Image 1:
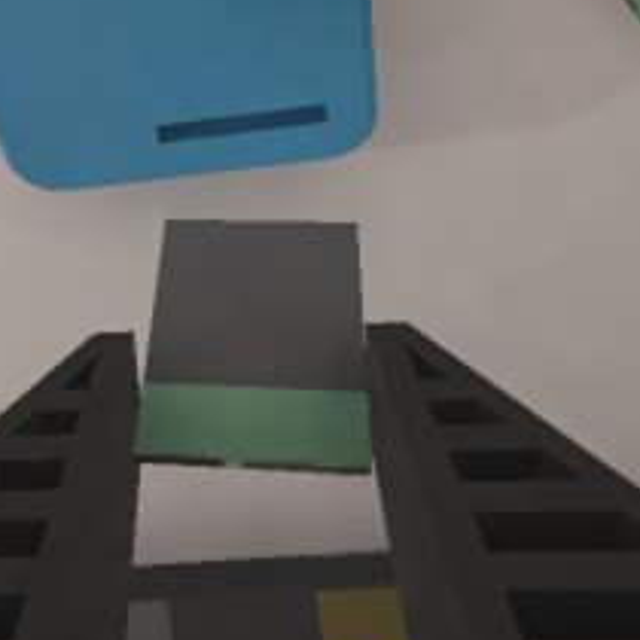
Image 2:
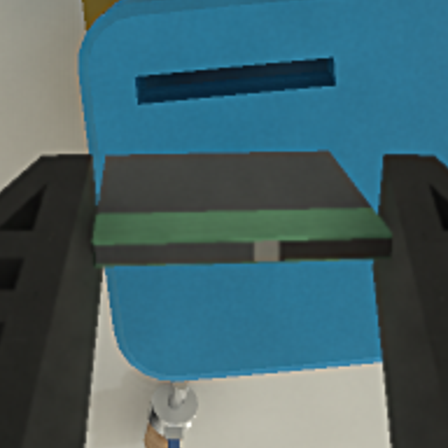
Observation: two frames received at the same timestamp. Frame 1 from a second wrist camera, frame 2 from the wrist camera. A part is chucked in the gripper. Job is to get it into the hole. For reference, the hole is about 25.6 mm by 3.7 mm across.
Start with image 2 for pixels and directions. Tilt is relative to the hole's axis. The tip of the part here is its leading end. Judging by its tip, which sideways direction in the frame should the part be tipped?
Right

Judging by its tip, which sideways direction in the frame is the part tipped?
Left

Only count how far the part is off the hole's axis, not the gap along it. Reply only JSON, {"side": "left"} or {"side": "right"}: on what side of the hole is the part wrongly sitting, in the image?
{"side": "left"}

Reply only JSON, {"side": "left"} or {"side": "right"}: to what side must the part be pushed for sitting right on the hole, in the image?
{"side": "right"}

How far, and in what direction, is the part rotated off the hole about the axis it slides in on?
6 degrees clockwise

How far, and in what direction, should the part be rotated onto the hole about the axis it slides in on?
6 degrees counterclockwise

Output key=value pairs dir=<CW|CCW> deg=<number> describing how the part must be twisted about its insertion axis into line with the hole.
dir=CCW deg=6

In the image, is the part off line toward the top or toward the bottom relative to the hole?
Toward the bottom

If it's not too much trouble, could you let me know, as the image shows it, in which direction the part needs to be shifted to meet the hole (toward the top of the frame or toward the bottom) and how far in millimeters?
Toward the top of the frame, 4.8 mm

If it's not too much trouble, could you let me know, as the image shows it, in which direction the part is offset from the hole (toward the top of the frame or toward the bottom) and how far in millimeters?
Toward the bottom of the frame, 4.8 mm
